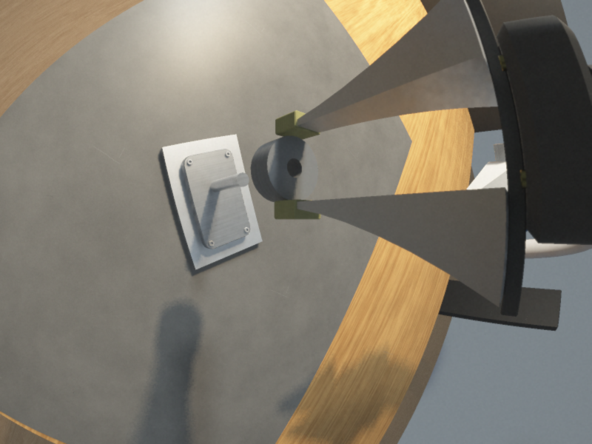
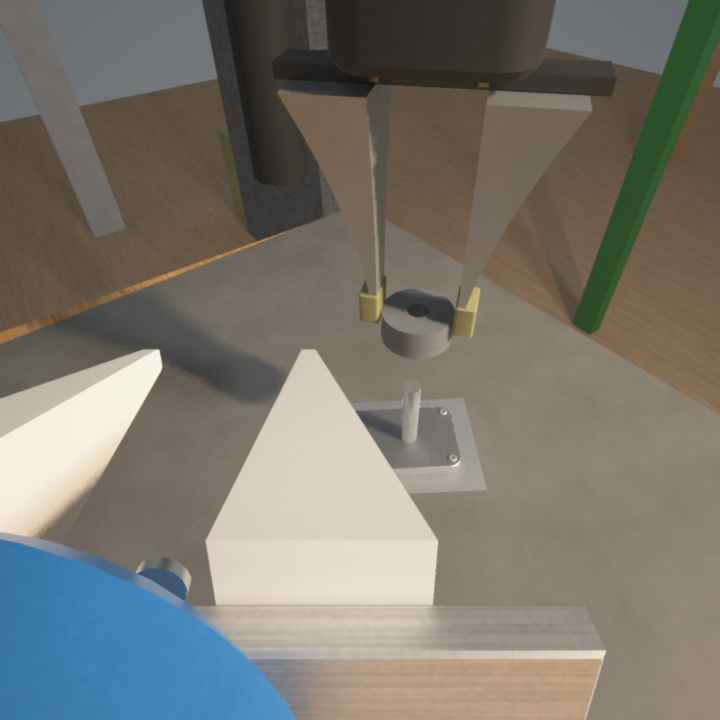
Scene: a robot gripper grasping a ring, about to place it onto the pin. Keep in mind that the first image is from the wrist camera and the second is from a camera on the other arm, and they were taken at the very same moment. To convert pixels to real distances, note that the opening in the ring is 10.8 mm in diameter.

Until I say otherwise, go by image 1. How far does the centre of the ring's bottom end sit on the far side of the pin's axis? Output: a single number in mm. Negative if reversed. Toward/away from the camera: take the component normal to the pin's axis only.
0.2

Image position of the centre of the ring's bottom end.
[276, 171]

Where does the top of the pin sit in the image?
[243, 179]

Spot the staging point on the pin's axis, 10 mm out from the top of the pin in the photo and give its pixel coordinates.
[250, 177]

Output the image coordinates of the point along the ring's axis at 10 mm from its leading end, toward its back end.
[287, 169]

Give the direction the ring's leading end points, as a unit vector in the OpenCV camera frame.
[-0.66, -0.01, 0.76]

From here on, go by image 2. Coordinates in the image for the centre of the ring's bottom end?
[416, 335]

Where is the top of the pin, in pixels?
[412, 386]

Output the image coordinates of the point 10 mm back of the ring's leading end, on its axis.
[417, 320]

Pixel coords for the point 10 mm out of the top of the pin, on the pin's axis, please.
[413, 374]

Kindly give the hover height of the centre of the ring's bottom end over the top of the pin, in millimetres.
39.4

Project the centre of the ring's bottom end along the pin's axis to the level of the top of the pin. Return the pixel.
[412, 386]

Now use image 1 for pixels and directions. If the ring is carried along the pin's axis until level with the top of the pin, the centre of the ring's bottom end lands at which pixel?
[243, 179]
